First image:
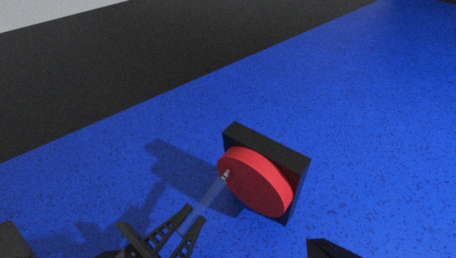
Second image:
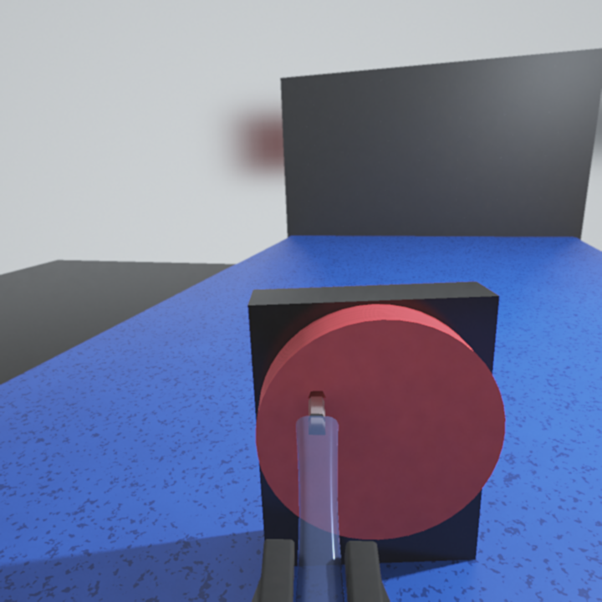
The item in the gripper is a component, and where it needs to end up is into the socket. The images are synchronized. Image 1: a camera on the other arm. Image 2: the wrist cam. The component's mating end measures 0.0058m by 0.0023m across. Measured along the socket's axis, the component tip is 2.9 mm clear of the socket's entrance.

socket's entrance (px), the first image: (230, 168)
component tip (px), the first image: (229, 170)
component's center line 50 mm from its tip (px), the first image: (201, 207)
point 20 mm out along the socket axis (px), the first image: (219, 180)
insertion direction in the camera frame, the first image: [0.62, -0.59, 0.51]
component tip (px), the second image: (316, 398)
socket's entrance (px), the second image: (316, 394)
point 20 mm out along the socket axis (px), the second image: (319, 423)
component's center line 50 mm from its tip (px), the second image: (318, 533)
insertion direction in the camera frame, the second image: [-0.01, -0.28, 0.96]
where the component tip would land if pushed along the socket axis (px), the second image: (316, 395)
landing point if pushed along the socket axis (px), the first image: (230, 168)
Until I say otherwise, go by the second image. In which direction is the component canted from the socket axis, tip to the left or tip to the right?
right
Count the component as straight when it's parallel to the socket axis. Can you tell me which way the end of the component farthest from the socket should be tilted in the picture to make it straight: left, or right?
Right
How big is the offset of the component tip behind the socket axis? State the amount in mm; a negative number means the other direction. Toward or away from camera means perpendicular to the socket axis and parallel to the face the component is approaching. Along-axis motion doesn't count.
0.2
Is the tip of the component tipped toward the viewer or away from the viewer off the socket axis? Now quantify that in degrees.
toward, 16.7°
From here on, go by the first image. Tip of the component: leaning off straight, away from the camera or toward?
Toward
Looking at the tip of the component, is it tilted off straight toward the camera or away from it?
Toward
